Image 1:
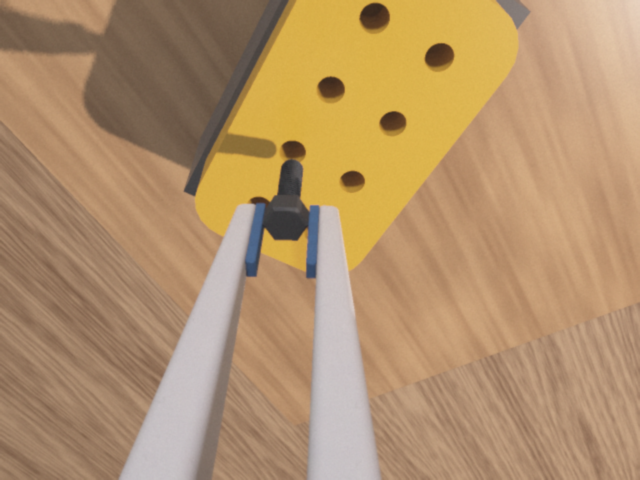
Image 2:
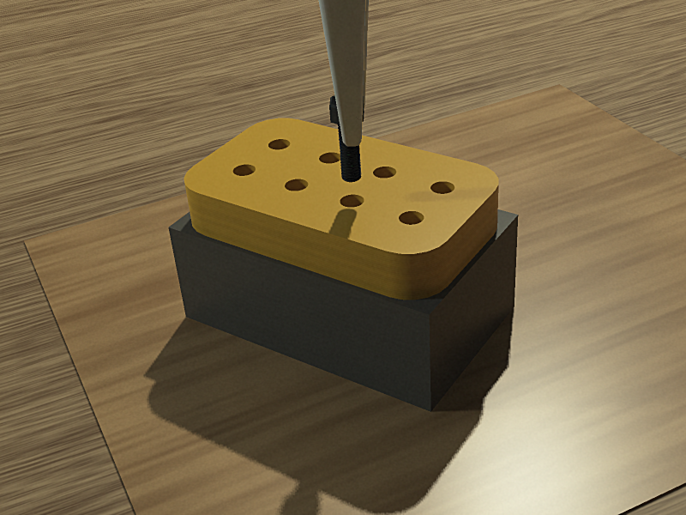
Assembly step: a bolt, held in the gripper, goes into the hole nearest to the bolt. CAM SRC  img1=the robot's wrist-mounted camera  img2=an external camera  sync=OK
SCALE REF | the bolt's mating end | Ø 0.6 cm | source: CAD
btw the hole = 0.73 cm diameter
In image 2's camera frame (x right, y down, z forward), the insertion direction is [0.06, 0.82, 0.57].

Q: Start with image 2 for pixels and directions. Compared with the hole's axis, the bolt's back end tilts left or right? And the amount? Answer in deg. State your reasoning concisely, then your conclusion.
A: Leading end at (351, 177)
10 mm back along its center line: (349, 148)
If it were straight, that would be at (349, 147)
The difference has a component of 0.0 px right
At about 3.45 px/mm, that's 0.0 / 3.45 = 0.0 mm
Its back end leans asin(0.0 / 10) = 0° that way
Final answer: 0 deg
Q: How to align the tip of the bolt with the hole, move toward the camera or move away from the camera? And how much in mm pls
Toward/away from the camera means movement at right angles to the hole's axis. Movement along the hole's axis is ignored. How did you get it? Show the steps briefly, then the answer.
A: Image 2: leading end at (351, 177), hole at (352, 200)
Image 1: leading end at (292, 168), hole at (292, 152)
Let g be the gap along the axis, d the offset away from image 2's camera, and s the offset to the right in image 2
s ≈ 0.4 mm
In image 2 it looks 6.9 mm out along the axis: 0.85 g + 0.52 d = 6.9
In image 1 it looks 0.1 mm across the axis (right is positive): 0.99 d + 0.16 s = 0.1
Solving: g = 8.1 mm, d = 0.0 mm
Final answer: 0.0 mm
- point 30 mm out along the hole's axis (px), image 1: (289, 214)
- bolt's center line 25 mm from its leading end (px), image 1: (285, 224)
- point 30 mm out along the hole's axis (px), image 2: (345, 110)
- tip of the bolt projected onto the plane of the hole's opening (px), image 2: (353, 200)
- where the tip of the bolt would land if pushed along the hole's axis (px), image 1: (292, 153)
